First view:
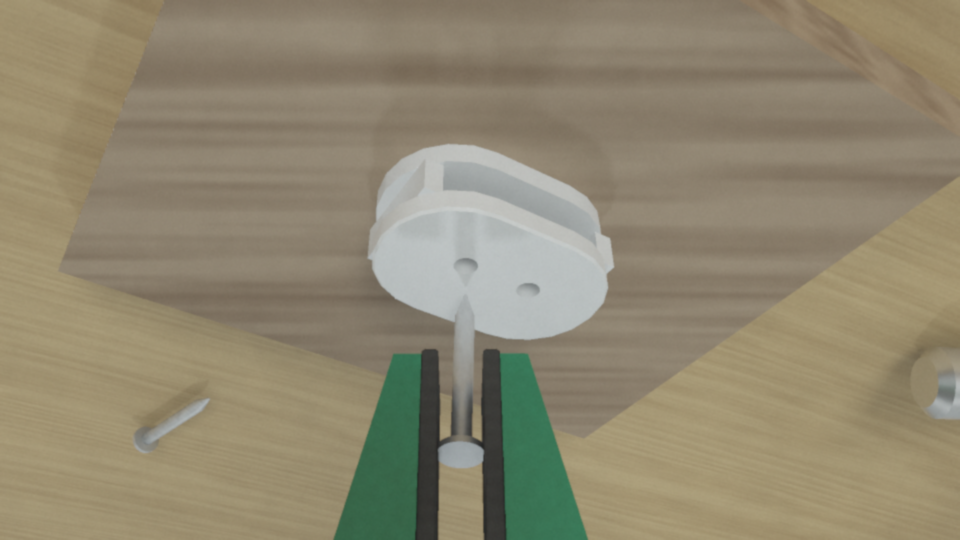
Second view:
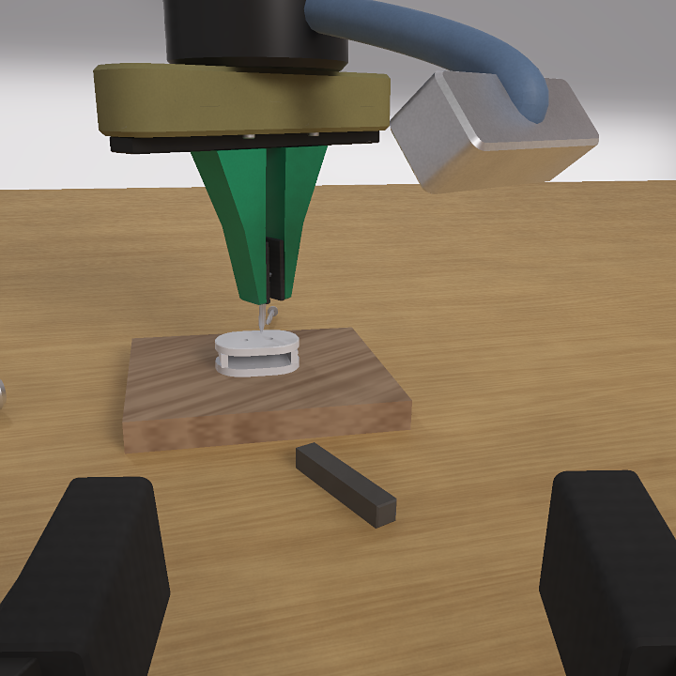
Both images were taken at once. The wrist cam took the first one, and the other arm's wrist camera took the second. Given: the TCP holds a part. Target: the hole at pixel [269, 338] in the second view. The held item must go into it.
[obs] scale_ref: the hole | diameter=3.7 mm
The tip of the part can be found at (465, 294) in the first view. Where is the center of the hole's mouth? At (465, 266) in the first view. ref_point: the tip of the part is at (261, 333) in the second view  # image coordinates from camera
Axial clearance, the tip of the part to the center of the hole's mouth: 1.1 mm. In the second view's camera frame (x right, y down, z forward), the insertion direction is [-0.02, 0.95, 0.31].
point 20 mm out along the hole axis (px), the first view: (465, 379)
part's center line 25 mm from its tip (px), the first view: (461, 432)
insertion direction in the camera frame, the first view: [0.00, -0.77, 0.64]
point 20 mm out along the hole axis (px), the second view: (268, 295)
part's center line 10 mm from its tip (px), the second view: (262, 312)
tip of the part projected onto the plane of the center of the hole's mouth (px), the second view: (261, 335)
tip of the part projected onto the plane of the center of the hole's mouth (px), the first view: (465, 289)
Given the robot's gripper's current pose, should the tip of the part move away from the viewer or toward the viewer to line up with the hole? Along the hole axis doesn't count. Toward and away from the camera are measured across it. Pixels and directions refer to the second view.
toward
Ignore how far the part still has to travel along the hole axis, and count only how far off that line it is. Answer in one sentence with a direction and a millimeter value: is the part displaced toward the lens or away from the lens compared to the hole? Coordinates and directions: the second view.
It is displaced 4.5 mm away from the lens.
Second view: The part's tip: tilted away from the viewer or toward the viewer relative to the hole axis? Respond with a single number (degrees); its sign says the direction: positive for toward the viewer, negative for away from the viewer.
-2
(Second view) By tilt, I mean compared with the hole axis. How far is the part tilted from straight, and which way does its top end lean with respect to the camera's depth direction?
2 degrees, top end toward the camera
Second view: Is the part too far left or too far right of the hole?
left
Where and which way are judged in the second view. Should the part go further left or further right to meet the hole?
right
